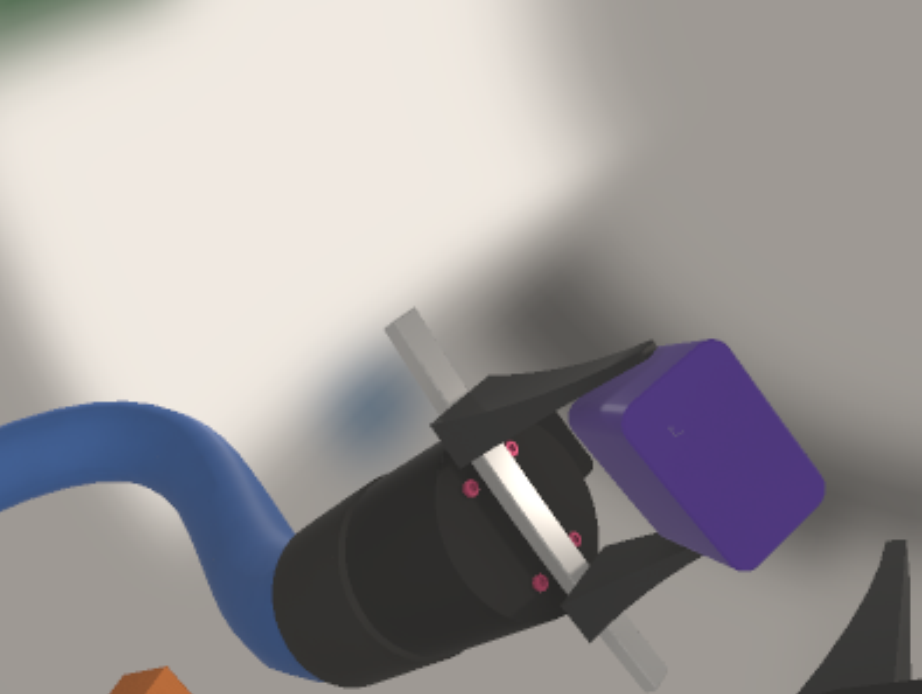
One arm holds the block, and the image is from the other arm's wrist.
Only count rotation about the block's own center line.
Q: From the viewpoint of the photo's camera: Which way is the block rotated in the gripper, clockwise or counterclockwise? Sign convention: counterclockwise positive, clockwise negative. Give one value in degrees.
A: 6
